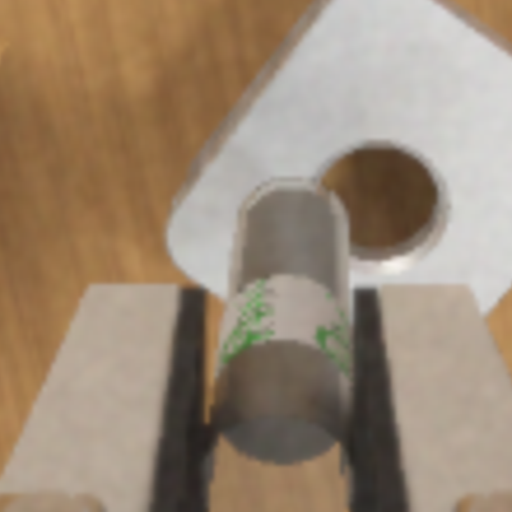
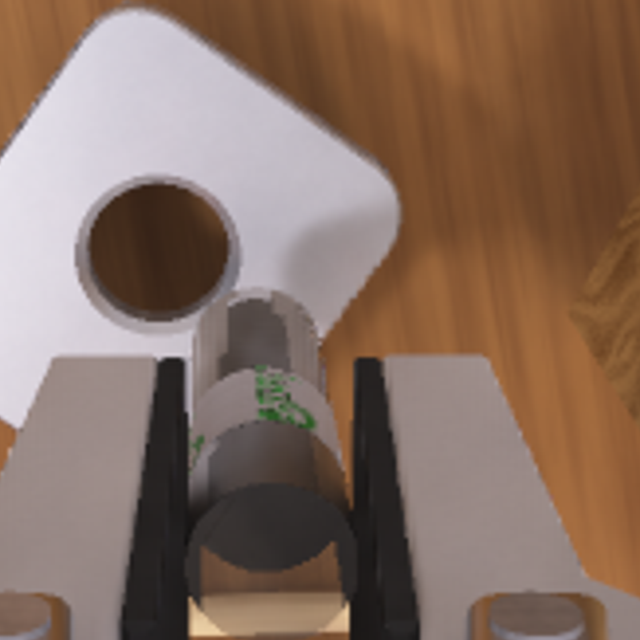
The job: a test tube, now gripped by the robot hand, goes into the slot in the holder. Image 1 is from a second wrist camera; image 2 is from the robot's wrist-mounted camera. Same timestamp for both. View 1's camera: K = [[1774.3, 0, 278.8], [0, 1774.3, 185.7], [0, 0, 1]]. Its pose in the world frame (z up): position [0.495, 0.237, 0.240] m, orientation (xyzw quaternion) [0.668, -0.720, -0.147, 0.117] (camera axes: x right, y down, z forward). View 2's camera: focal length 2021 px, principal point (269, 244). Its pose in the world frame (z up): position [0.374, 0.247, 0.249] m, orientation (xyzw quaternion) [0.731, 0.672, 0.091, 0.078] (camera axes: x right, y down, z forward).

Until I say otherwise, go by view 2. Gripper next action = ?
Shift the test tube 9.1 mm left and 4.4 mm toward the top of the picture. Then guide it straight in.
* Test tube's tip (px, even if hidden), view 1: (291, 225)
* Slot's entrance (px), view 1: (377, 208)
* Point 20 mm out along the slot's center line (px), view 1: (382, 284)
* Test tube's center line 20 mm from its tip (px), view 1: (287, 311)
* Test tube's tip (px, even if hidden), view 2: (255, 346)
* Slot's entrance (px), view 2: (158, 256)
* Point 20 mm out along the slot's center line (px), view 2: (152, 312)
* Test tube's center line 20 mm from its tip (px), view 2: (261, 418)
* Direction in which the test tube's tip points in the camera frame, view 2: [-0.03, -0.24, 0.97]
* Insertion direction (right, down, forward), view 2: [-0.03, -0.24, 0.97]
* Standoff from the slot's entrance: 15.7 mm
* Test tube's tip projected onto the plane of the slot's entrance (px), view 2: (252, 299)
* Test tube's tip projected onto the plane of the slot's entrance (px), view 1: (294, 169)
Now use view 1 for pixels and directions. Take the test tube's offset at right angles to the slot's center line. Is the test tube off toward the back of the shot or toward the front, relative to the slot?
Toward the front
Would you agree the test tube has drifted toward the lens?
Yes
